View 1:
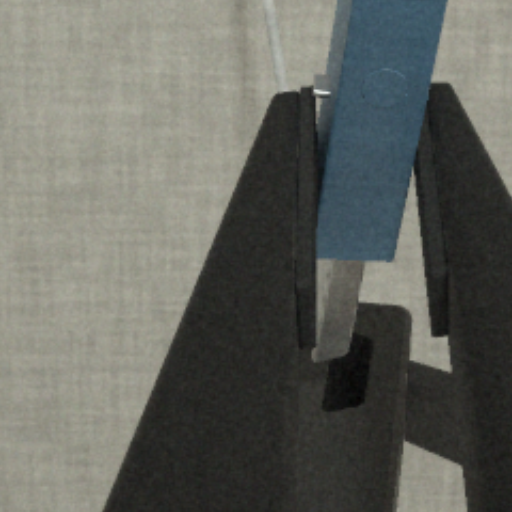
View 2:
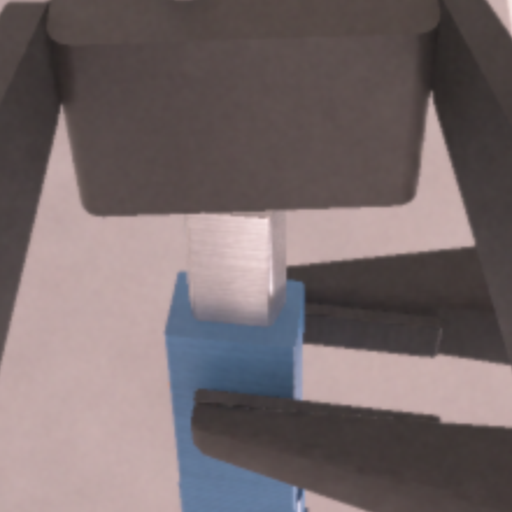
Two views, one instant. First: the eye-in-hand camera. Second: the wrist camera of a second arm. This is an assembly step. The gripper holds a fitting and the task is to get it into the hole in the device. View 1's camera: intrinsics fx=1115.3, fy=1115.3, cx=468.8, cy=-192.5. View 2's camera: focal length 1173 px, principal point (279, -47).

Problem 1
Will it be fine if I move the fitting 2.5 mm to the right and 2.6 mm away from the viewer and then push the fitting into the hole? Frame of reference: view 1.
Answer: Not yet. Tilt the fitting's tail end 6° to the left, pivoting on its tip. Twist it 9° clockwise, as seen from its tail end. Then make that move, and push it straight in.
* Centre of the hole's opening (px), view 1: (348, 367)
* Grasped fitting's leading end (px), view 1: (329, 323)
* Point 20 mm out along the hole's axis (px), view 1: (353, 247)
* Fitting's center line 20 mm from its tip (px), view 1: (353, 196)
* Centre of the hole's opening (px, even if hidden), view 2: (198, 157)
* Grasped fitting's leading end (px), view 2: (230, 200)
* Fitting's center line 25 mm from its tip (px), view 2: (236, 343)
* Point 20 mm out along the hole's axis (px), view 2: (207, 268)
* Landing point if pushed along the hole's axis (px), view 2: (227, 138)
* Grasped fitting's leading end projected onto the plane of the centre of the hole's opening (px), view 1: (328, 386)
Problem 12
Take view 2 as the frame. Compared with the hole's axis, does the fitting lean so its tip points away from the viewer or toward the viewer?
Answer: Away
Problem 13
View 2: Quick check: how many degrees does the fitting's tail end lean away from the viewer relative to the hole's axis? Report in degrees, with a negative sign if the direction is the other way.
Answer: -6
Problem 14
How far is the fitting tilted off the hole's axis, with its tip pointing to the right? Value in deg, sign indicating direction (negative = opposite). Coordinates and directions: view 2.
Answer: 0
